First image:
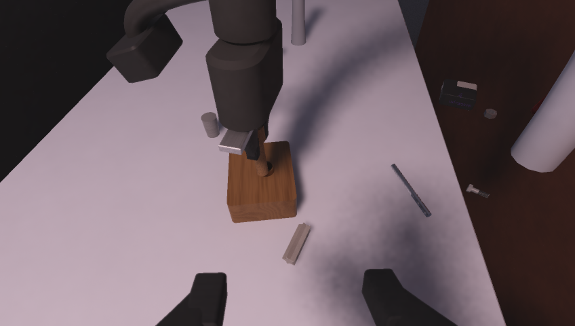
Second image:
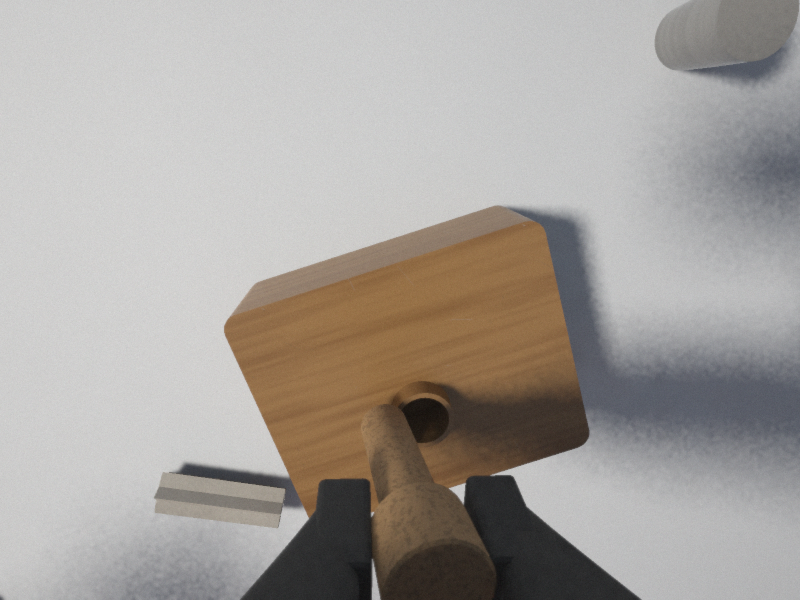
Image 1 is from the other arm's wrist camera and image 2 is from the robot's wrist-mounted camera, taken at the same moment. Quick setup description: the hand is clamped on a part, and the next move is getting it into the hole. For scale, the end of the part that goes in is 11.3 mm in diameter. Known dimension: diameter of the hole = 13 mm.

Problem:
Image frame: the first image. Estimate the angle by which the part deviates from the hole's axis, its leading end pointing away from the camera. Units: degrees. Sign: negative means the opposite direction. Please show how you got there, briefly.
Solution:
If it were straight, the part would be seen about 41° from end-on
It's seen about 49° from end-on
Its tail end leans 49 - 41 = 8° away from the camera, so its leading end points toward the camera
Final answer: -8
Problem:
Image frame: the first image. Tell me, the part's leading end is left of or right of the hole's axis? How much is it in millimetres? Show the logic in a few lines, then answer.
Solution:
Leading end at [262, 172], hole at [266, 166]
Gap along the axis ≈ 2.4 mm
Pushed straight in, it lands at [262, 173]
Its miss has a component of 4.1 px left
Scale that way ≈ 1.0 px/mm
Offset = 4.1 / 1.0 = 4.1 mm
Final answer: 4.1 mm left
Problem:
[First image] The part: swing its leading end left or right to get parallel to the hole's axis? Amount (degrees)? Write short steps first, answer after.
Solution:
Leading end at [262, 172]
20 mm back along its center line: [259, 156]
If it were straight, that would be at [260, 158]
The difference has a component of 1.0 px left
At about 1.07 px/mm, that's 1.0 / 1.07 = 0.9 mm
Its tail end leans asin(0.9 / 20) = 3° that way, so its leading end points right
Final answer: 3° left
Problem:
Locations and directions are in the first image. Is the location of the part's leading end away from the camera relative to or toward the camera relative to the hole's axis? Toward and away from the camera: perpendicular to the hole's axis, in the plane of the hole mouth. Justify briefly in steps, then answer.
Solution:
The first image: leading end at [262, 172], hole at [266, 166]
The second image: leading end at [383, 425], hole at [423, 420]
Let g be the gap along the axis, d the offset away from the first image's camera, and s the offset to the right in the first image
s ≈ -4.1 mm
In the first image it looks -5.3 mm out along the axis: 0.67 g + 0.74 d + 0.01 s = -5.3
In the second image it looks -9.8 mm across the axis (right is positive): 0.99 d + 0.15 s = -9.8
Solving: g = 2.4 mm, d = -9.3 mm
Final answer: toward
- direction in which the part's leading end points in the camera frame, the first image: [0.09, 0.76, 0.65]
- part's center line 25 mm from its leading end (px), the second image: [402, 481]
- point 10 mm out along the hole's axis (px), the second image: [428, 443]
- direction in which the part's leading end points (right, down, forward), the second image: [-0.19, -0.21, 0.96]
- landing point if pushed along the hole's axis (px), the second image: [383, 420]
